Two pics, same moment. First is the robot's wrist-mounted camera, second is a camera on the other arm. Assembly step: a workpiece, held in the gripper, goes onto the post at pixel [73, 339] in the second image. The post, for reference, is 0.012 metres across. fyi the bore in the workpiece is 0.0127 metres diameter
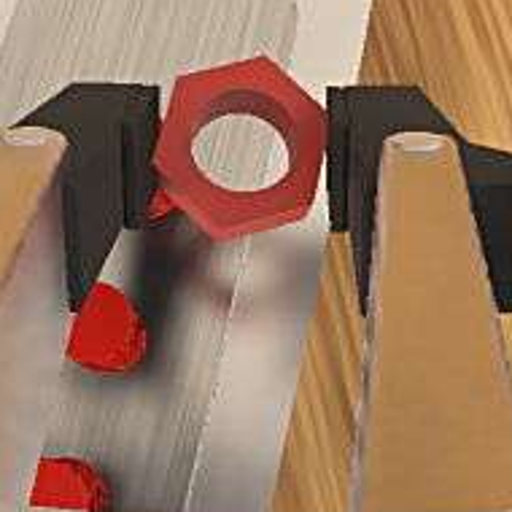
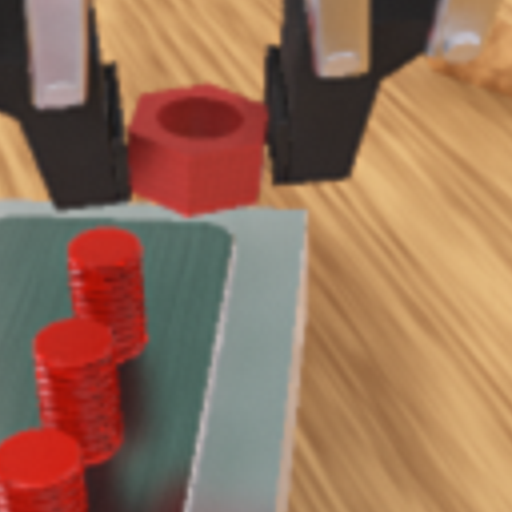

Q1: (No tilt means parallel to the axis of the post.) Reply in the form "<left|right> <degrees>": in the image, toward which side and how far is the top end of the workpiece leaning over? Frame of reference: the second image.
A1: right 3.3
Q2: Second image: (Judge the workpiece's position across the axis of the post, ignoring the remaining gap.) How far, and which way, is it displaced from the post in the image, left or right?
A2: 19.3 mm right
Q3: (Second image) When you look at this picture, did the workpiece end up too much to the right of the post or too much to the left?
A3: right
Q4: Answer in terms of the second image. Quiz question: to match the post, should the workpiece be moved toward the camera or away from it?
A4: Toward it
